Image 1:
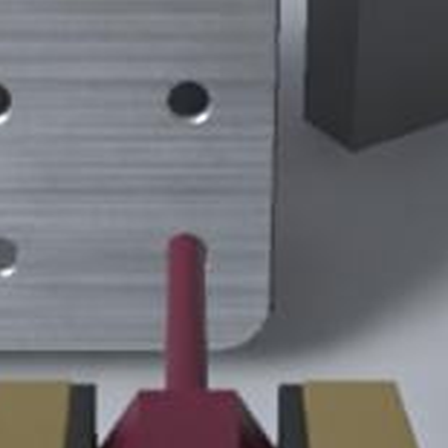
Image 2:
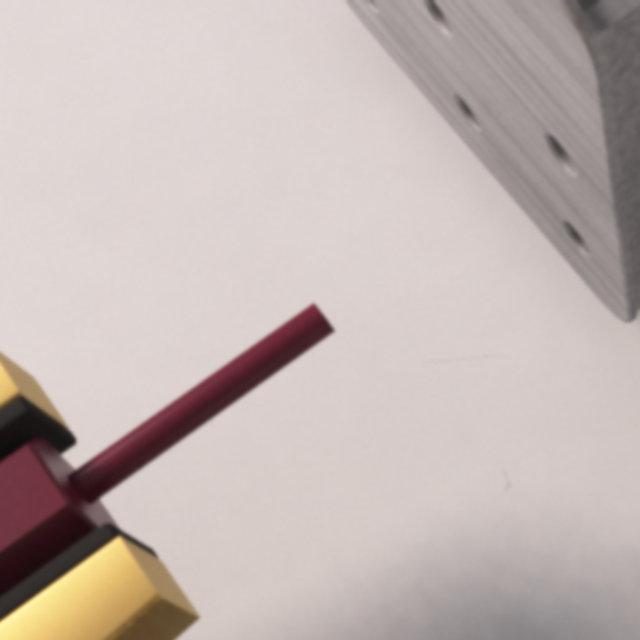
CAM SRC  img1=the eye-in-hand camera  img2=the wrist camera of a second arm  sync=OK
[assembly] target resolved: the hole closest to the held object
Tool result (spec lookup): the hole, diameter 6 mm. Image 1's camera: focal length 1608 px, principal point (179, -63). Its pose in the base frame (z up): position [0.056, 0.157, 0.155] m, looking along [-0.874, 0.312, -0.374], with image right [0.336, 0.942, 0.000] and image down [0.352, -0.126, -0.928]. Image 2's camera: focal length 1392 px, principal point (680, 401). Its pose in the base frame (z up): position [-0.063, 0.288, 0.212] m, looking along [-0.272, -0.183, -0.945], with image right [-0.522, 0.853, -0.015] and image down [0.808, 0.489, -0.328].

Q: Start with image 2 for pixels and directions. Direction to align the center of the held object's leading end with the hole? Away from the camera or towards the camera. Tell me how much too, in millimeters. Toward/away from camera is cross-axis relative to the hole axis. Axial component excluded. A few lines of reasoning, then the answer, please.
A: Image 2: tip at (324, 316), hole at (560, 155)
Image 1: tip at (185, 249), hole at (189, 102)
Let g be the gap along the axis, d the offset away from image 2's camera, and s the offset downward in image 2
s ≈ -0.5 mm
In image 2 it looks 36.1 mm out along the axis: 0.97 g + 0.23 d = 36.1
In image 1 it looks 17.3 mm out along the axis: 0.47 g + 0.78 d + 0.41 s = 17.3
Solving: g = 37.2 mm, d = 0.0 mm
=> 0.0 mm
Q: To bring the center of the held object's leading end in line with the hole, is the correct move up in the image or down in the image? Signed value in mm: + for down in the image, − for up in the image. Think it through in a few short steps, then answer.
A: Tip at (324, 316), hole at (560, 155)
Gap along the axis ≈ 37.1 mm
Pushed straight in, it lands at (557, 152)
Its miss has a component of 4.2 px up in the image
Scale that way ≈ 7.74 px/mm
Offset = 4.2 / 7.74 = 0.5 mm
=> 0.5
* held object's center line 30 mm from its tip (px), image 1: (186, 413)
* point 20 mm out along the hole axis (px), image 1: (190, 175)
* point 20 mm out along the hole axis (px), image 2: (437, 242)
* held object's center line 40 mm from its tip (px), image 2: (50, 510)
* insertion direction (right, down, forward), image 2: [0.78, -0.60, 0.19]
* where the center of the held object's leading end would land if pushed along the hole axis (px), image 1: (184, 102)
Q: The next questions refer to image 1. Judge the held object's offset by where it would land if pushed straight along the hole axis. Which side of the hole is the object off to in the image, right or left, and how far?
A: Left, 0.6 mm
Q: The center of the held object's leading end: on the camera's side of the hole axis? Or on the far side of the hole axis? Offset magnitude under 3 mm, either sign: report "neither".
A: neither
